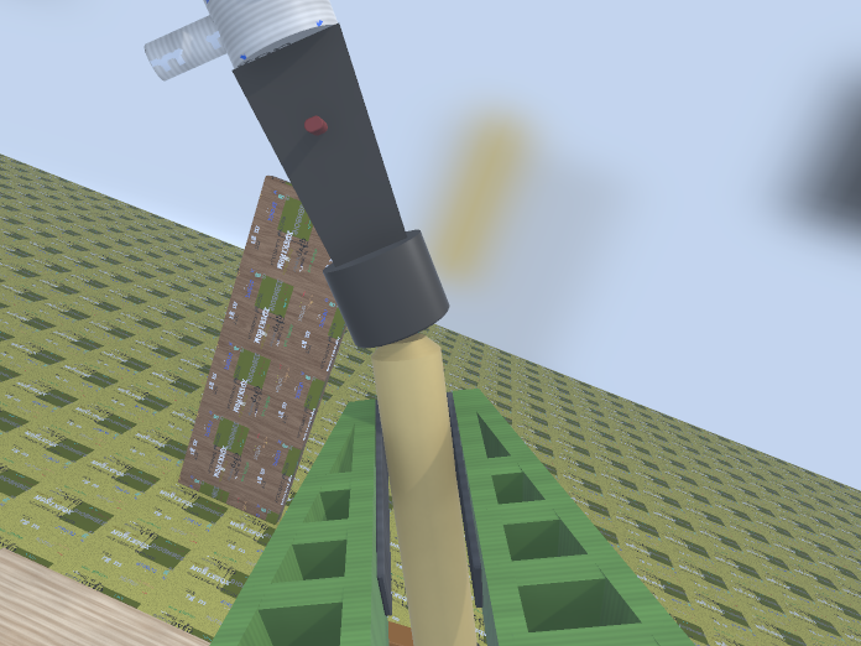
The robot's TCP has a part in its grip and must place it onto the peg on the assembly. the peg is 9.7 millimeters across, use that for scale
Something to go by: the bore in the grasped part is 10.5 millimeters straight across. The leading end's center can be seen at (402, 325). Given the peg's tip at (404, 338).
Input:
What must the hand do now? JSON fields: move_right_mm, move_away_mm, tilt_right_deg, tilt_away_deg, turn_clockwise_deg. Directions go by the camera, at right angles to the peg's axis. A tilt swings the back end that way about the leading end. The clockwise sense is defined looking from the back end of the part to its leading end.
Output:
{"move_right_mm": 0.0, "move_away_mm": 0.0, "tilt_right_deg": 14, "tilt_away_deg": 5, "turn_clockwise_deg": 0}
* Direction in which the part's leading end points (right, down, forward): [0.38, 0.89, 0.27]
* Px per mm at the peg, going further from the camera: 1.5
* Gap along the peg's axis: 2 mm
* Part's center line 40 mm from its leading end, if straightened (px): (359, 11)
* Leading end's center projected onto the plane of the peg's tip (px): (404, 338)
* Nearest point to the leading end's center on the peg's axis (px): (402, 325)
